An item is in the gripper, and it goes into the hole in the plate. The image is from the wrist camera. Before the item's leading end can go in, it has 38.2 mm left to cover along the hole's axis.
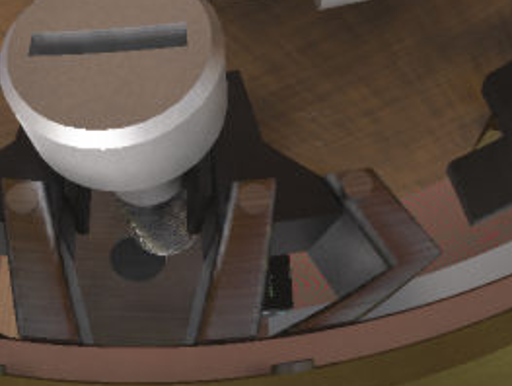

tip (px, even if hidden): [166, 227]
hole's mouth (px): [138, 257]
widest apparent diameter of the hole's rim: 56 px
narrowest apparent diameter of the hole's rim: 48 px
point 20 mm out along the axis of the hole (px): [139, 239]
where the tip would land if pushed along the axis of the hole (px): [158, 263]
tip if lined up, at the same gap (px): [140, 219]
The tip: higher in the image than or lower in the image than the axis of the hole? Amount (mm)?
lower, 2.0 mm
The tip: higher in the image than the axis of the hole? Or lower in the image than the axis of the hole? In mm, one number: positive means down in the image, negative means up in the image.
2.0
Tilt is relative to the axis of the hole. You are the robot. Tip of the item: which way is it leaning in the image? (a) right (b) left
a
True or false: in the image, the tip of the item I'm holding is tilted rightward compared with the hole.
True
